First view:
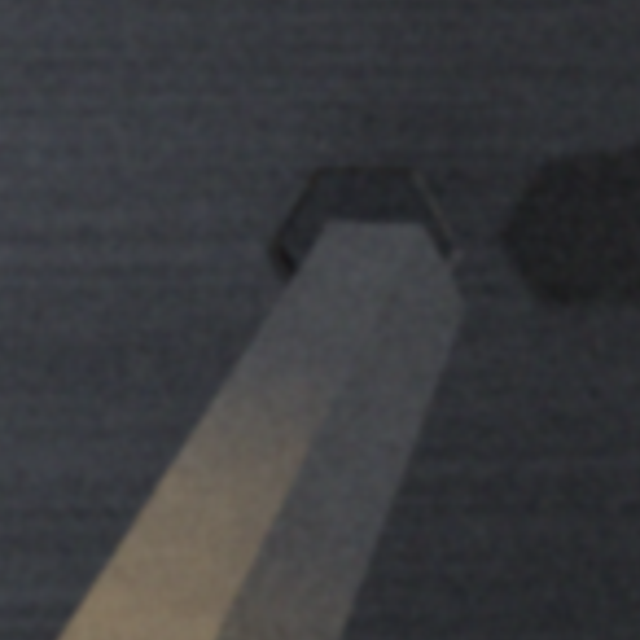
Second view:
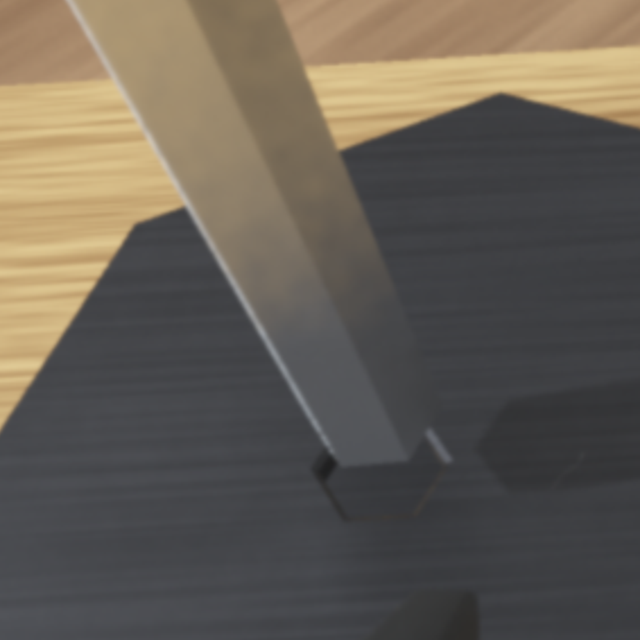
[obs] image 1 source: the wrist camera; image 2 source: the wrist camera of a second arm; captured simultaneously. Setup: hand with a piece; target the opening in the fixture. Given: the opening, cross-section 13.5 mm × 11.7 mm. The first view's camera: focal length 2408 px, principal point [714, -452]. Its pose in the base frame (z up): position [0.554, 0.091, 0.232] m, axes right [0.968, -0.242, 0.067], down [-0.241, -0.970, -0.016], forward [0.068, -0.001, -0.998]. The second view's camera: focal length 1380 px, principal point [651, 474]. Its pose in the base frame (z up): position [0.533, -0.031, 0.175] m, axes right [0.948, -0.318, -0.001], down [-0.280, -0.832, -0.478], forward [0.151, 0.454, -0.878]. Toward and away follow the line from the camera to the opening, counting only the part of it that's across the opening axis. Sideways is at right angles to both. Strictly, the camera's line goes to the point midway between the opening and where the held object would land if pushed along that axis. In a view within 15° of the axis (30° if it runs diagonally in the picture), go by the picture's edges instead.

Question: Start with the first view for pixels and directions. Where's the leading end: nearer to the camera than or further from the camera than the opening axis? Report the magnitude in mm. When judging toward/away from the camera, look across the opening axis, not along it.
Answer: further, 0.1 mm

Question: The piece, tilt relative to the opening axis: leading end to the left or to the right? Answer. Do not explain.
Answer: right

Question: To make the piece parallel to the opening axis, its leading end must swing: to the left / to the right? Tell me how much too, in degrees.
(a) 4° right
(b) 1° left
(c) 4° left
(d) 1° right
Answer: c
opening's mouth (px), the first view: [365, 252]
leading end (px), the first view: [374, 301]
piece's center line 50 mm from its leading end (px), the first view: [226, 592]
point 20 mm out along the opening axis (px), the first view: [342, 333]
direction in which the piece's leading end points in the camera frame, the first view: [0.01, 0.02, 1.00]
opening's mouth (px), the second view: [381, 464]
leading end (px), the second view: [377, 414]
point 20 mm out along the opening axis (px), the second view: [344, 360]
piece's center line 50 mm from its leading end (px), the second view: [189, 34]
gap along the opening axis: 10.9 mm
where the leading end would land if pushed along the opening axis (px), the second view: [395, 467]
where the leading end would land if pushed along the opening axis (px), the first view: [385, 259]
